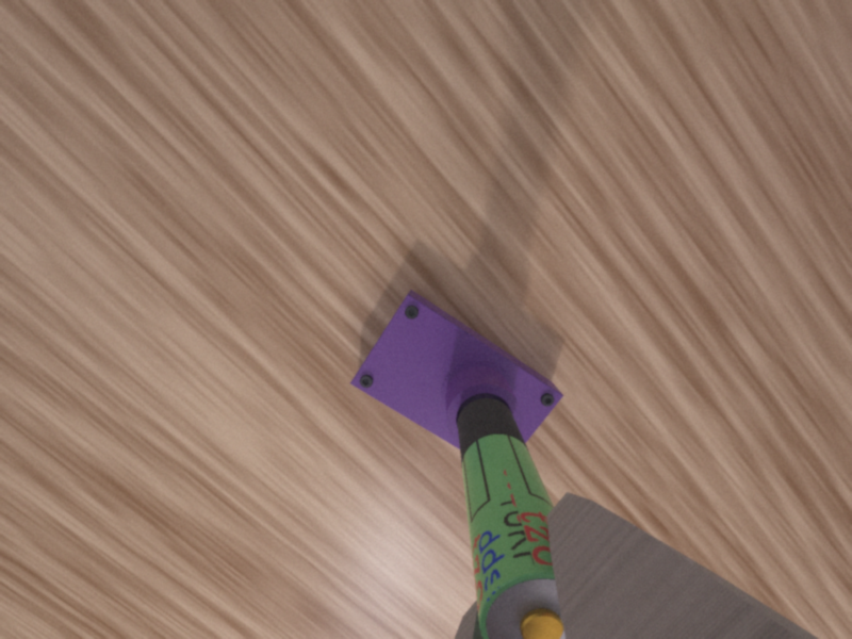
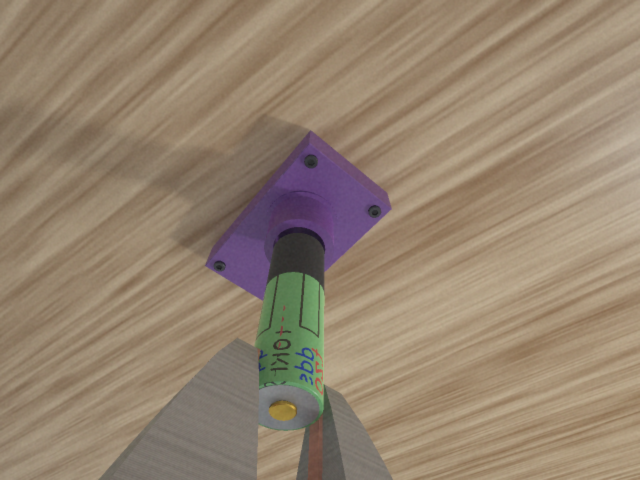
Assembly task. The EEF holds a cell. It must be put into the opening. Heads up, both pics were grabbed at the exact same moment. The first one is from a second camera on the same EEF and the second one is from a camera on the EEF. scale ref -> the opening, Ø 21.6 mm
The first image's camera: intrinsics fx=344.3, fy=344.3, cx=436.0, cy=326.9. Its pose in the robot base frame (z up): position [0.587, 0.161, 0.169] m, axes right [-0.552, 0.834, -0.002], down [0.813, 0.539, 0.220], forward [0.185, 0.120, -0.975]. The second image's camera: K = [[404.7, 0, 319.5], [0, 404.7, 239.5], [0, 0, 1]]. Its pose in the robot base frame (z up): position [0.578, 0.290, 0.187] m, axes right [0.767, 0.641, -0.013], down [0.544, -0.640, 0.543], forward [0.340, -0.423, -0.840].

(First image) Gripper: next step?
It's lined up and straight, so slide it straight in.
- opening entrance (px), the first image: (484, 419)
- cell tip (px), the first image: (485, 424)
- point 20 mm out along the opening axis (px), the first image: (492, 449)
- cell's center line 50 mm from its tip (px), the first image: (515, 531)
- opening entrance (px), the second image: (299, 249)
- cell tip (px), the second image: (298, 254)
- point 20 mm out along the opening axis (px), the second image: (296, 279)
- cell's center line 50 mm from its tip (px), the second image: (289, 349)
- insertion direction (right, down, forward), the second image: [0.01, -0.54, 0.84]
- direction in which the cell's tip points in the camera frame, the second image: [0.01, -0.54, 0.84]
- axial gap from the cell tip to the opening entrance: 3.5 mm
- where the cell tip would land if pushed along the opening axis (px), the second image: (299, 249)
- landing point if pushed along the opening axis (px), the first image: (484, 419)
